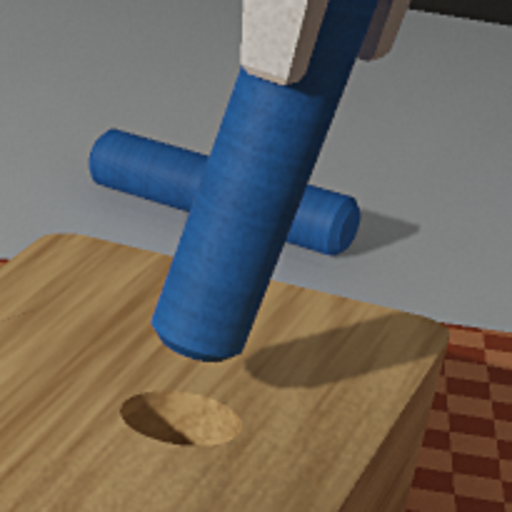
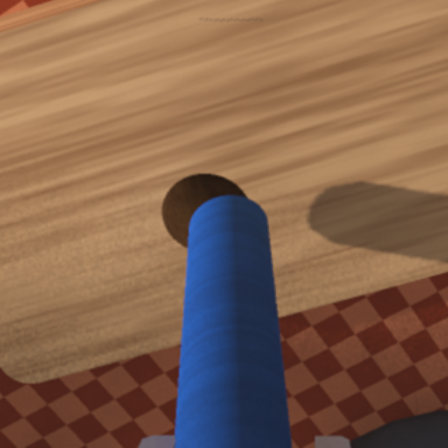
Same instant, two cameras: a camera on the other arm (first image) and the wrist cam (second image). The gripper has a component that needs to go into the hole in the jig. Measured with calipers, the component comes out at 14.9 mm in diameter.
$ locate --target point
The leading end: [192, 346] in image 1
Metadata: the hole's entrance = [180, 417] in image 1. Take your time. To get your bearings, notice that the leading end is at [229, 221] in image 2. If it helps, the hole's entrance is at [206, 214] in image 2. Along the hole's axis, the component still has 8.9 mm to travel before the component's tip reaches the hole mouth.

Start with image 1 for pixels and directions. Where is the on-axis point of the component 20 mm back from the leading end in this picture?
[237, 225]
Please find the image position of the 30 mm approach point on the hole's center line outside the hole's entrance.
[212, 232]
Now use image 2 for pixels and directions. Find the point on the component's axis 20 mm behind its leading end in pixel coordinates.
[230, 299]
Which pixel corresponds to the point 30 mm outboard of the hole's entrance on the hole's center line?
[175, 313]
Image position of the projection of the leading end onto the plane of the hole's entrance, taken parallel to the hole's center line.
[234, 197]
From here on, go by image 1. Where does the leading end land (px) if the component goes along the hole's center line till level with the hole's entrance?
[184, 398]
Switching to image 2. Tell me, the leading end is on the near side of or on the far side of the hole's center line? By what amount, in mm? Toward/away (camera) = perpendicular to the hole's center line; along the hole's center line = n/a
Near side, 5.4 mm
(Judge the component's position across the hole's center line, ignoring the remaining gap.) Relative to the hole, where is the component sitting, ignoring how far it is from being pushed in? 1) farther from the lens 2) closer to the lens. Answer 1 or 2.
2
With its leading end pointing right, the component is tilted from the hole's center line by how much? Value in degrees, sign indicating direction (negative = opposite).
-10
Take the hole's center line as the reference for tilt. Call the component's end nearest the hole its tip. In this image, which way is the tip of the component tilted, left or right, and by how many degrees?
Left, 10 degrees
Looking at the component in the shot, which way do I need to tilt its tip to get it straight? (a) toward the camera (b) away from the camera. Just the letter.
b
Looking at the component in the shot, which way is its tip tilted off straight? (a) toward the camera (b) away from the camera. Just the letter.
a
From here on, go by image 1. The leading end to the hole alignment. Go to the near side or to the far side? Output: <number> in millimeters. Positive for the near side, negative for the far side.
7.1
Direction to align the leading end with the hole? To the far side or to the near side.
Near side
